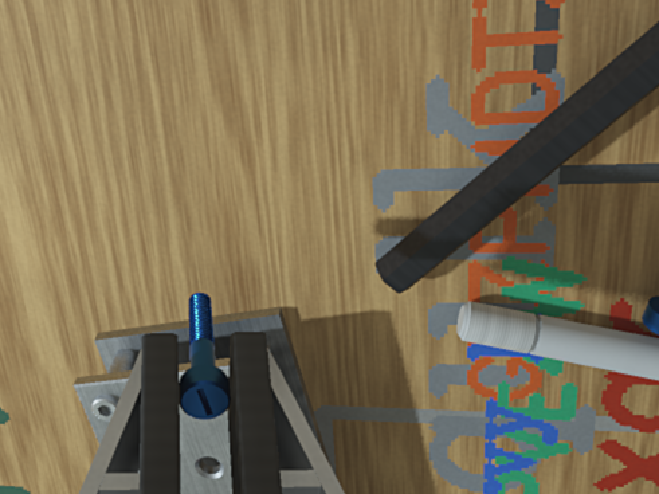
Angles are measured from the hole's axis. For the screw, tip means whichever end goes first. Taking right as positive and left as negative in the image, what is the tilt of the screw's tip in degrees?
-12.4°
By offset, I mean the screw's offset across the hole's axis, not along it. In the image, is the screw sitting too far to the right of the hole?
No
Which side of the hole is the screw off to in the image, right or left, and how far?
Left, 10 mm
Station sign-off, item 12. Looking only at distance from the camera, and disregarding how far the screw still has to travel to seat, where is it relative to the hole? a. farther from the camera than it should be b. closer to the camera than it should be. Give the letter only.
b
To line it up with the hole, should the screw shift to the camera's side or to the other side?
the other side
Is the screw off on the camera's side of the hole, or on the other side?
the camera's side
